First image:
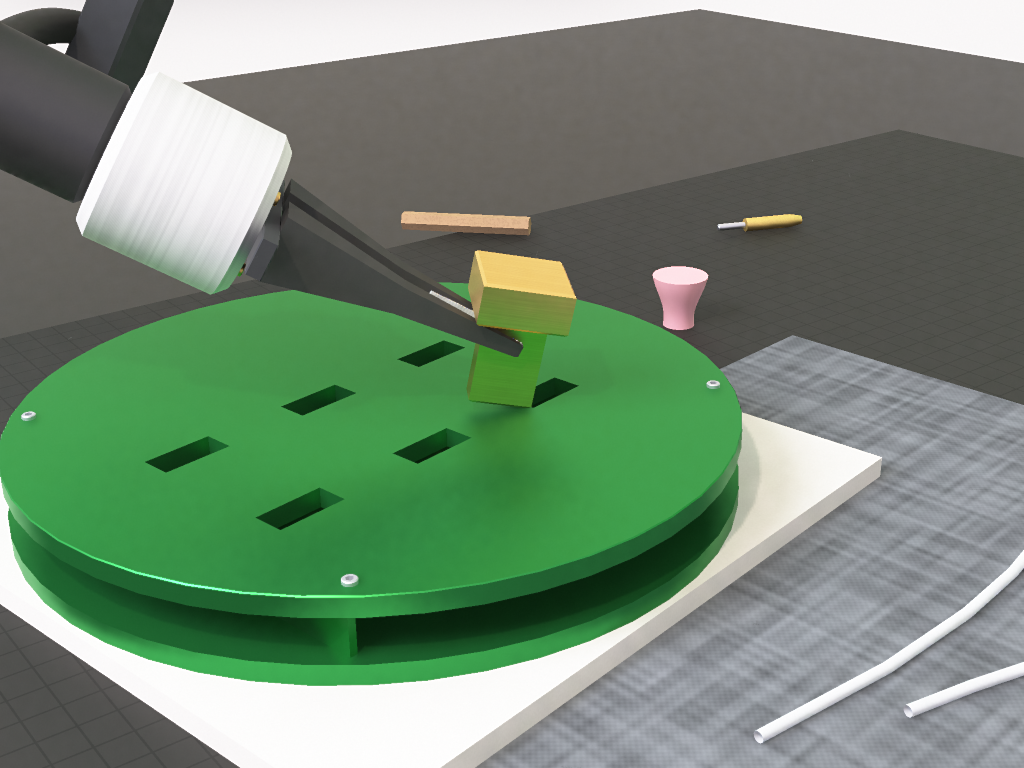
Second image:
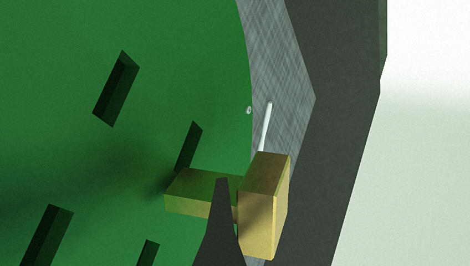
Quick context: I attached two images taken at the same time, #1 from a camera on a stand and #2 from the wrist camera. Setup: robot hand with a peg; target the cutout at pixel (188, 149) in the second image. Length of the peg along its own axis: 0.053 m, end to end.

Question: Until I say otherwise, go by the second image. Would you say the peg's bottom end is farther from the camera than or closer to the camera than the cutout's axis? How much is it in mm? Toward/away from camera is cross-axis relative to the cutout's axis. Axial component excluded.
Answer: closer, 9.3 mm
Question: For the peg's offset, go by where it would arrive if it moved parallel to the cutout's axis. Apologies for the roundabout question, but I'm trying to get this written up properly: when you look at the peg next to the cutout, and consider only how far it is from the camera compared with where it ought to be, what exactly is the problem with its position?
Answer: It's too close to the camera
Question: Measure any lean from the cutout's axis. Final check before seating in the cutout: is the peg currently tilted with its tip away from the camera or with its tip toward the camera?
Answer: It is tilted with its tip 11° toward the camera.
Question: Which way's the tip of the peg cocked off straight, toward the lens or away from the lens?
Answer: Toward
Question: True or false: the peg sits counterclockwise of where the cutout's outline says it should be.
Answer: False.
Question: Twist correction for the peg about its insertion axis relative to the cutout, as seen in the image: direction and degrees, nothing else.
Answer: counterclockwise 41°
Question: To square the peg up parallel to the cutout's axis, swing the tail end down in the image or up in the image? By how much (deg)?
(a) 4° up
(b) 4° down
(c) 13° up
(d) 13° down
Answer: b
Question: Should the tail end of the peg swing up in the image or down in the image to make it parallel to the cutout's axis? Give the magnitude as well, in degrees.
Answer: down, 4°
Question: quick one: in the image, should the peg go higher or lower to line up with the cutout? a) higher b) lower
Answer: a
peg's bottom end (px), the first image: (498, 400)
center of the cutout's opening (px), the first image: (544, 392)
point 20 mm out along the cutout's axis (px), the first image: (544, 344)
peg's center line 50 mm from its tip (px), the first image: (523, 279)
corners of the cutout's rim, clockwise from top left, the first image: (508, 399), (554, 377), (579, 385), (533, 407)
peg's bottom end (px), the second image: (173, 187)
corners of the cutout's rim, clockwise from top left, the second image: (192, 119), (203, 130), (184, 178), (173, 170)
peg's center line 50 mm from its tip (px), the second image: (275, 205)
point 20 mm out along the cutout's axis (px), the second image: (223, 156)
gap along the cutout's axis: 2.5 mm
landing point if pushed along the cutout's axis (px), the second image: (169, 186)
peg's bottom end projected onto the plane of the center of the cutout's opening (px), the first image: (498, 406)
